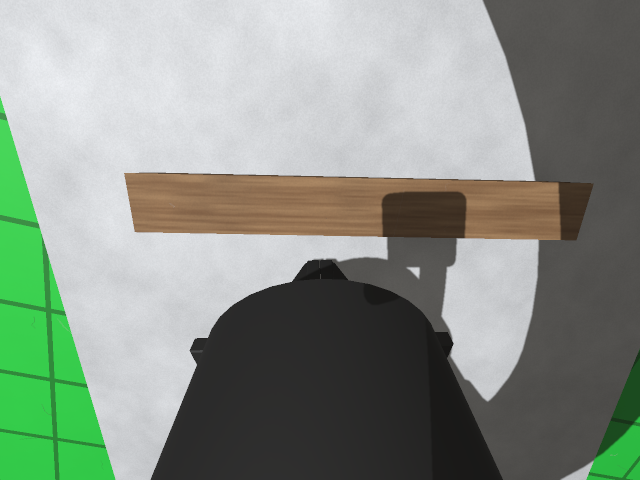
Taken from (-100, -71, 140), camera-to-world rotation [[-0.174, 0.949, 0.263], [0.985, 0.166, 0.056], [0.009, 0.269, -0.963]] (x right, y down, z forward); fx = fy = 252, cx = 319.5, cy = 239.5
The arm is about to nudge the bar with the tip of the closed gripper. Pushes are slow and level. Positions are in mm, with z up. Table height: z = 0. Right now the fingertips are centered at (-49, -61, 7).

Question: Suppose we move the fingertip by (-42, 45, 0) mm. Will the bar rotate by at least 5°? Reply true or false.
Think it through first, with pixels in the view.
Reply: The push goes from (319, 266) to (417, 206).
In the view, it goes mostly right.
The center of mass is at (356, 205).
The push's line passes below the center of mass.
Pushing right, below the center of mass, turns it counterclockwise.
Answer: true
